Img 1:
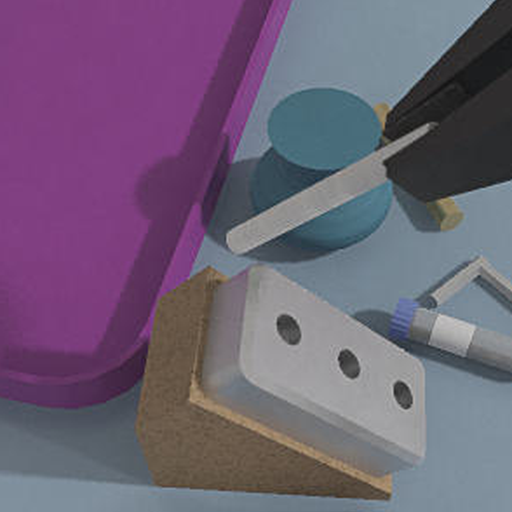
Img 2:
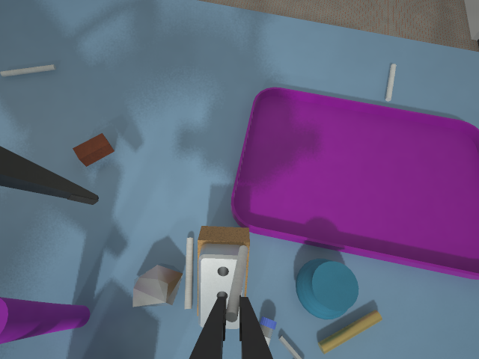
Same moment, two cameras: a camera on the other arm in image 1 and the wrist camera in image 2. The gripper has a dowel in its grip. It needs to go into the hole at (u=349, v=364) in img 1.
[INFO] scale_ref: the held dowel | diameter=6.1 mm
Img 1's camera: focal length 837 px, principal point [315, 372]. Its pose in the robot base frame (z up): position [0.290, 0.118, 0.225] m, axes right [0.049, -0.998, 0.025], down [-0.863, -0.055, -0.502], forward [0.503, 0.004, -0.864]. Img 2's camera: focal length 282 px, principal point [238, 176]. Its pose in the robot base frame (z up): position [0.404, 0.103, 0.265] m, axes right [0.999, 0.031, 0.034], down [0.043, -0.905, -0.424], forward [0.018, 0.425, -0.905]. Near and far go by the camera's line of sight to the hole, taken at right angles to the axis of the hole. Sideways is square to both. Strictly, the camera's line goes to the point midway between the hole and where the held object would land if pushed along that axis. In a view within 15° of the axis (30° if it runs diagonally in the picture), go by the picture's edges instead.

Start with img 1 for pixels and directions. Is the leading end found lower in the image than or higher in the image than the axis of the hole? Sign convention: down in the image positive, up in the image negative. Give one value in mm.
-39
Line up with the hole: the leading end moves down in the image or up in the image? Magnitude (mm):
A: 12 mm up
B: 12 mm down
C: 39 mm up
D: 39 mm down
D
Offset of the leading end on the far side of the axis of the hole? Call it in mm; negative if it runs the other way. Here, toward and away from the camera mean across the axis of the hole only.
-19
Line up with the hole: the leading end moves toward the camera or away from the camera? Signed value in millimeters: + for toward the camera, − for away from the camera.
-19
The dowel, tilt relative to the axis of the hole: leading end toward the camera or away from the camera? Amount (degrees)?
away, 5°
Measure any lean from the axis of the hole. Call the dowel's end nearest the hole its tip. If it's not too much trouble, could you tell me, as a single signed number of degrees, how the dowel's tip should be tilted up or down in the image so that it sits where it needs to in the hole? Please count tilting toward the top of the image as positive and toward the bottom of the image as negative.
-5°
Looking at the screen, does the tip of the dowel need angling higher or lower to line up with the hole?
Lower
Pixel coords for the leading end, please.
[236, 241]
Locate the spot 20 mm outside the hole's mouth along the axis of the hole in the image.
[409, 336]
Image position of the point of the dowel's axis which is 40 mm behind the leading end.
[361, 176]
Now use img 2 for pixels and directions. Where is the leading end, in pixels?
[243, 249]
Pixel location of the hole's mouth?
[222, 295]
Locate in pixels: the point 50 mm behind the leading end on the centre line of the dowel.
[233, 303]
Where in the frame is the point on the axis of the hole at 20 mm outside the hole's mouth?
[220, 317]
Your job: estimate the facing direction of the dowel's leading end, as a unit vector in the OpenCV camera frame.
[0.12, -0.31, 0.94]
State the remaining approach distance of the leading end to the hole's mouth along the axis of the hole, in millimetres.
2 mm
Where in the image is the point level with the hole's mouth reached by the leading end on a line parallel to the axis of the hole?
[243, 247]
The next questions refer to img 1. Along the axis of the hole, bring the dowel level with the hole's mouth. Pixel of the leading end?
[230, 245]
